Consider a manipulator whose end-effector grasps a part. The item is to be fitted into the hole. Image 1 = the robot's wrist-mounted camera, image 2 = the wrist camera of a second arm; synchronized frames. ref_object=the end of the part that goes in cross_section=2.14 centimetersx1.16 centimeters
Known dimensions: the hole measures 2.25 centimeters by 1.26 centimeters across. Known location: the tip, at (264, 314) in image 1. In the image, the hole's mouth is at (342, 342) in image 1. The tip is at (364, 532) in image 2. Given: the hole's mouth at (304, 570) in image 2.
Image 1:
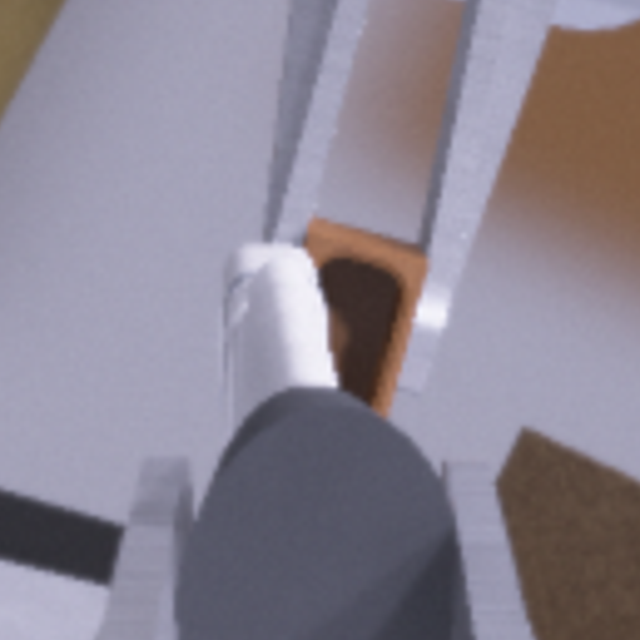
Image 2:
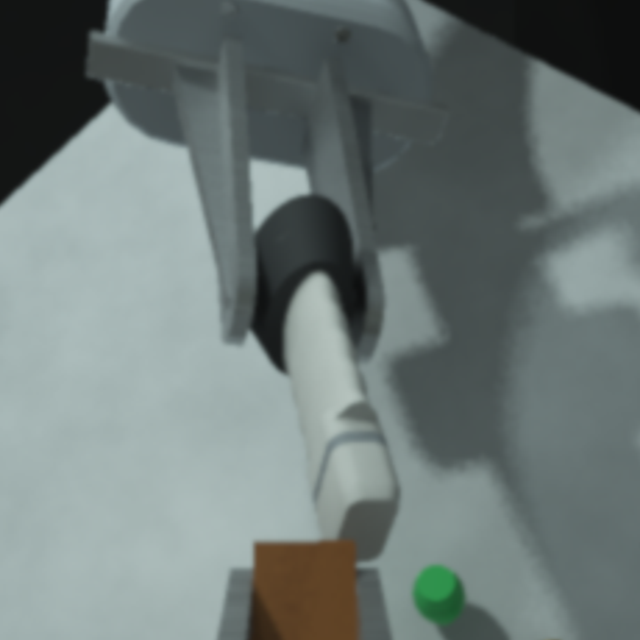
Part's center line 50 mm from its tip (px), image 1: (294, 486)
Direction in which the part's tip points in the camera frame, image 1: [-0.10, -0.35, 0.93]
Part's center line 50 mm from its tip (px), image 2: (317, 354)
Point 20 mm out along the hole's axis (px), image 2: (304, 473)
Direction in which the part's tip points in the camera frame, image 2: [0.16, 0.74, -0.65]
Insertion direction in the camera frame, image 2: [0.00, 0.88, -0.47]
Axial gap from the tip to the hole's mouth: 7 mm
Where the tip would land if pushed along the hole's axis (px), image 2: (366, 566)
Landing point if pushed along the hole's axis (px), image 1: (266, 309)

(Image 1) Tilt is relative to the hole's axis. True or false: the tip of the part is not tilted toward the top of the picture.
False

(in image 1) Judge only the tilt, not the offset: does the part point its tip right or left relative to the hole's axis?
Left

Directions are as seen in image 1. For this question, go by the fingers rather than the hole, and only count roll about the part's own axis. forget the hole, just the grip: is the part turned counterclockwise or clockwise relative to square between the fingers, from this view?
clockwise

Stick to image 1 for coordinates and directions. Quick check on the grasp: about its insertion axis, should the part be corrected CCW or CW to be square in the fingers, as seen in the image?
CCW

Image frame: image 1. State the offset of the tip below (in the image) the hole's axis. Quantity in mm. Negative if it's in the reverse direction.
-5

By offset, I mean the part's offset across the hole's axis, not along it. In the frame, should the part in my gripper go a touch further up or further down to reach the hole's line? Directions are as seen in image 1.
down

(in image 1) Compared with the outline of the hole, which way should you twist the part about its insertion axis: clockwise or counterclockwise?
Twist it clockwise.

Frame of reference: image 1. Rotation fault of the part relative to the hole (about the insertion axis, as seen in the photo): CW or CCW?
CCW

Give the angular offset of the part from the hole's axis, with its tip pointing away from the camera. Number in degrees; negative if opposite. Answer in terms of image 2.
-13

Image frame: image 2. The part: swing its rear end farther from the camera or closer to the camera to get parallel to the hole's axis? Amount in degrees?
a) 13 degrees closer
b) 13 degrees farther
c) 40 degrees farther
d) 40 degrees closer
a
